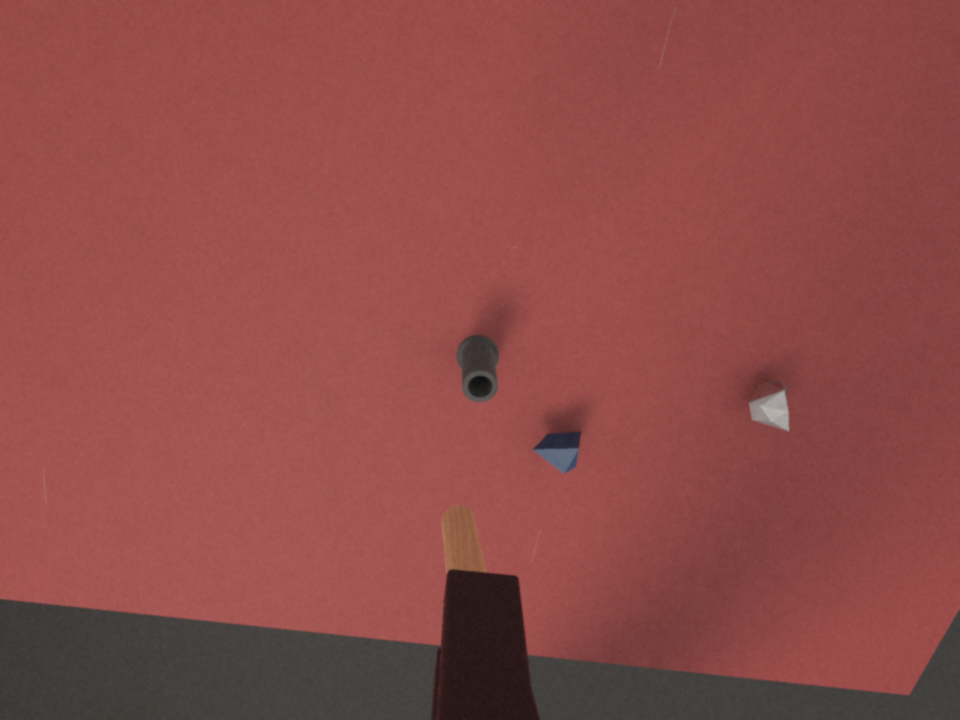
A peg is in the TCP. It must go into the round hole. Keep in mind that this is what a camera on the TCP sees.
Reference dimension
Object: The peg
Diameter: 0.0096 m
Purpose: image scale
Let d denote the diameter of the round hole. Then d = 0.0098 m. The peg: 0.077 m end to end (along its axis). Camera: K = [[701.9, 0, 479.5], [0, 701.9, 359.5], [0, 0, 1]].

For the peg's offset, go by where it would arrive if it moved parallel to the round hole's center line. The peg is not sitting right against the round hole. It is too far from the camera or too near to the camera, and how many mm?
Too far from the camera, by 2.0 mm.

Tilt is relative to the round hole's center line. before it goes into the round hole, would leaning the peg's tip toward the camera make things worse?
no

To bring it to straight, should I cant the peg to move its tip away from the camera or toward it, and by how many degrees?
Tip toward the camera, 14°

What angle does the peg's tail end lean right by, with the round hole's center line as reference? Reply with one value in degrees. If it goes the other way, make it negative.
4

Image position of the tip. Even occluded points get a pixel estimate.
(457, 519)

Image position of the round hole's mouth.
(480, 386)

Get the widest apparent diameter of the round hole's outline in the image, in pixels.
25

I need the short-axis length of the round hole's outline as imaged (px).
22

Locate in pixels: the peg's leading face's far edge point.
(458, 531)

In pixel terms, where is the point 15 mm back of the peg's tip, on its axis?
(461, 541)

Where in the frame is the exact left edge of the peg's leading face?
(444, 520)

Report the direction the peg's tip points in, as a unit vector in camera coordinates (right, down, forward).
[-0.10, -0.17, 0.98]

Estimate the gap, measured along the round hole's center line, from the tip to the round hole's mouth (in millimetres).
82.3

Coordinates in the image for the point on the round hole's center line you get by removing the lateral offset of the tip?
(489, 512)

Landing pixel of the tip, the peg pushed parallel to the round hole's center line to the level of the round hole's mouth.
(456, 392)
